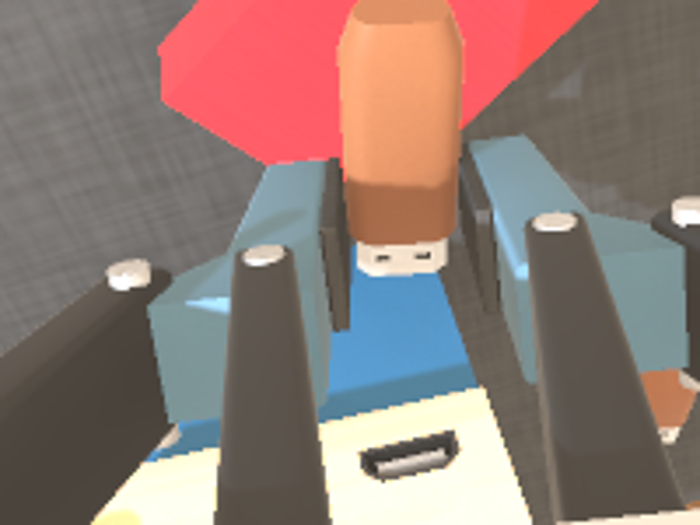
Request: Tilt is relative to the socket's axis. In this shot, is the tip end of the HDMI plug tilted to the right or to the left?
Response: It's tilted to the left.
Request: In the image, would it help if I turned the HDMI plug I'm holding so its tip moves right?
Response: Yes
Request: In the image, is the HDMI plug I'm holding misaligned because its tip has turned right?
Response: No
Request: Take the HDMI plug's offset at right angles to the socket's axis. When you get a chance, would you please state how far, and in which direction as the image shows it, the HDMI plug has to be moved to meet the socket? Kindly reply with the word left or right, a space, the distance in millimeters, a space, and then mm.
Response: left 2.5 mm
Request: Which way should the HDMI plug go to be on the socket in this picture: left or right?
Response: left
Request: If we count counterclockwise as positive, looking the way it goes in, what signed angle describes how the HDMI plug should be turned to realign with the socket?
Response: 8°
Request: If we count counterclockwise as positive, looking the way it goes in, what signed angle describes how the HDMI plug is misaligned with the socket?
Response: -8°
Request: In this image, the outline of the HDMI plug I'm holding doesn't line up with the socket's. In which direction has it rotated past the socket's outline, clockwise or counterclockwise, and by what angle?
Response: Clockwise, 8°.
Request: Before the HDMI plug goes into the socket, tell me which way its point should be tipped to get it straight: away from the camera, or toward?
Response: Toward
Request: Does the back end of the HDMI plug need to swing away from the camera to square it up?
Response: Yes
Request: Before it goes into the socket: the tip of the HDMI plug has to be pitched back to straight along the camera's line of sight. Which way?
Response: Toward the lens
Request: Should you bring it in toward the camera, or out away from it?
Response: In toward the camera
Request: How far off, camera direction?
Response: 17.2 mm too far from the camera.
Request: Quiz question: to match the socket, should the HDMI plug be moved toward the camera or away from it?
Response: Toward it
